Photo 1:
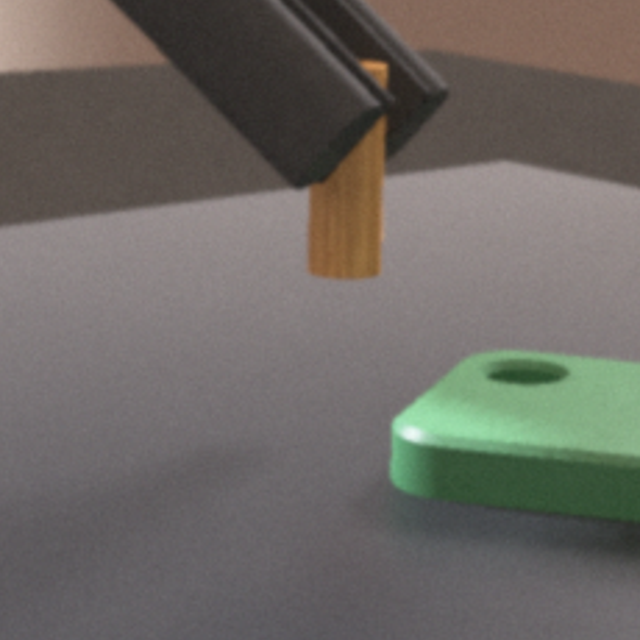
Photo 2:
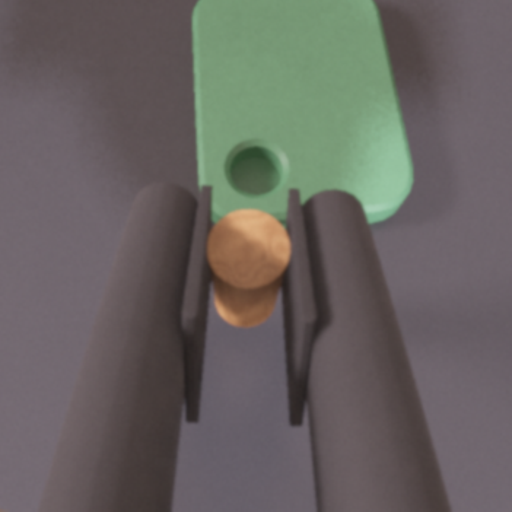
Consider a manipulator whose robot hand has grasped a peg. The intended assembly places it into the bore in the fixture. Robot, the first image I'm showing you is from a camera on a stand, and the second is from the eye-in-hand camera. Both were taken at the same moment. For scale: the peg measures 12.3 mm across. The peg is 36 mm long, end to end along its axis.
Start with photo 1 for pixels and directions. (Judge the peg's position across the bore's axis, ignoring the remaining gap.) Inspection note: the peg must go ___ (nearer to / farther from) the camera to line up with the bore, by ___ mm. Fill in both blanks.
Nearer to, 15 mm
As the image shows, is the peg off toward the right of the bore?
No
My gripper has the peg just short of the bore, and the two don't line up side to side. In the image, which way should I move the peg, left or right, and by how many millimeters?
Right, 31 mm
